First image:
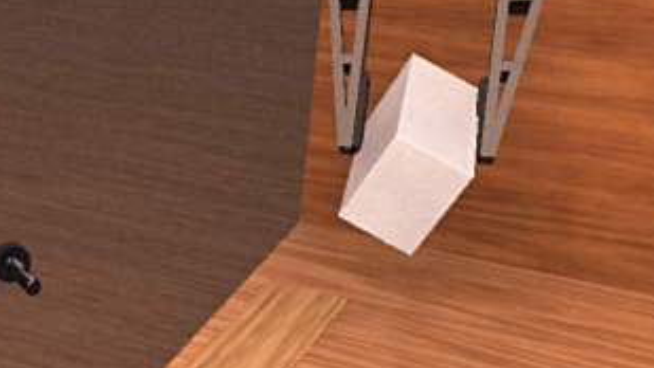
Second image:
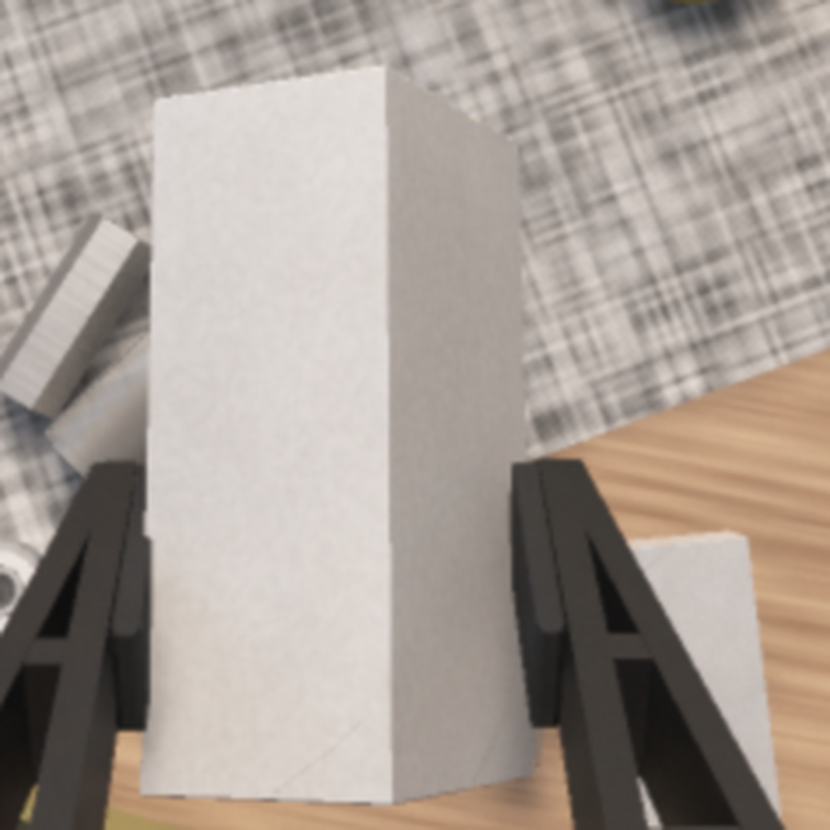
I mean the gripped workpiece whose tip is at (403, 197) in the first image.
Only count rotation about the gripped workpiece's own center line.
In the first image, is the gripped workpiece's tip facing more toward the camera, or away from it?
toward

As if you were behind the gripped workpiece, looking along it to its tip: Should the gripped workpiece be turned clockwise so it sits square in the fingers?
yes

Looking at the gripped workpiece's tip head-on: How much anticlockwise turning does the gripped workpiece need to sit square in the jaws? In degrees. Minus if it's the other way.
28
